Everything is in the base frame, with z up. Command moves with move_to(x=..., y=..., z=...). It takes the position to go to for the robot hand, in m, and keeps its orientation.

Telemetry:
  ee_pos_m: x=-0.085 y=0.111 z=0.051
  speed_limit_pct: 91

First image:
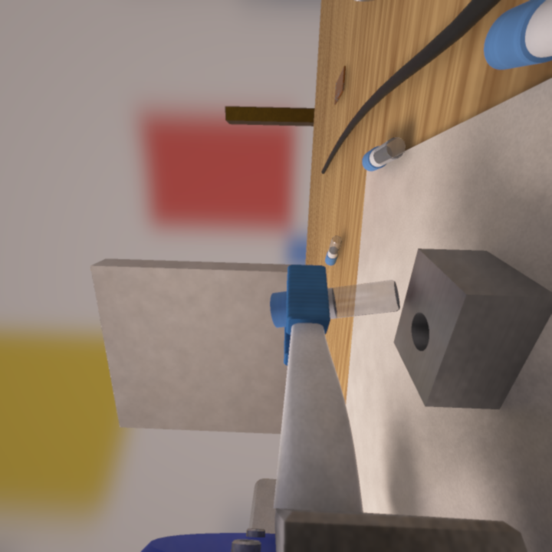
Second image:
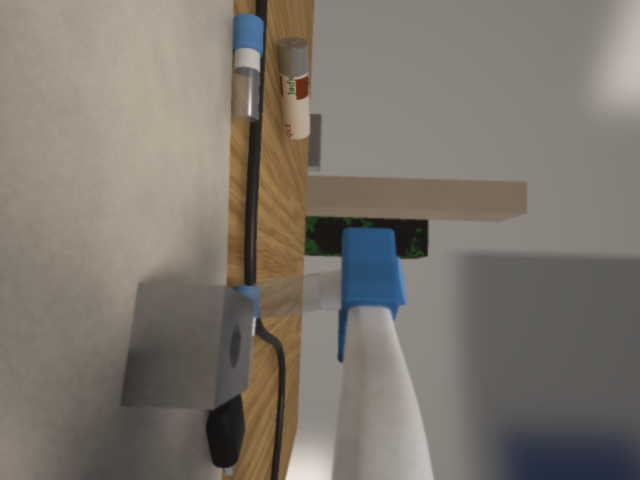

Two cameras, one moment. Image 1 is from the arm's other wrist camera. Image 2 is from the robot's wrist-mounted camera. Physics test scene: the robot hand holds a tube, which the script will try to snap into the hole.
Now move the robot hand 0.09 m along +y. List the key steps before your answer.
Now at x=-0.085 y=0.111 z=0.051
Move by x=0.000 y=0.090 z=0.000
x: -0.085 + 0.000 = -0.085
y: 0.111 + 0.090 = 0.201
z: 0.051 + 0.000 = 0.051
=> move_to(x=-0.085, y=0.201, z=0.051)

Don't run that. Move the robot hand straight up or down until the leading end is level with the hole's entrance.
move_to(x=-0.085, y=0.111, z=0.048)
